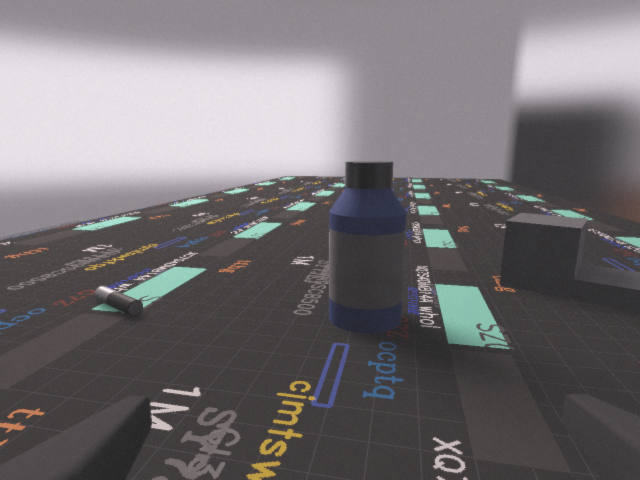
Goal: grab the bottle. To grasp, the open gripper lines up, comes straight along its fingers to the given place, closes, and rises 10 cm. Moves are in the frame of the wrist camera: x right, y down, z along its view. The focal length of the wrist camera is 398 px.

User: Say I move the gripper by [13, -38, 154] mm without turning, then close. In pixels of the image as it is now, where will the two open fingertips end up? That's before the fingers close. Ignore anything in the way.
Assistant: [274, 246] and [434, 246]

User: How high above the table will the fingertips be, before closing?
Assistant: 45 mm

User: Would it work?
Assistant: Yes.
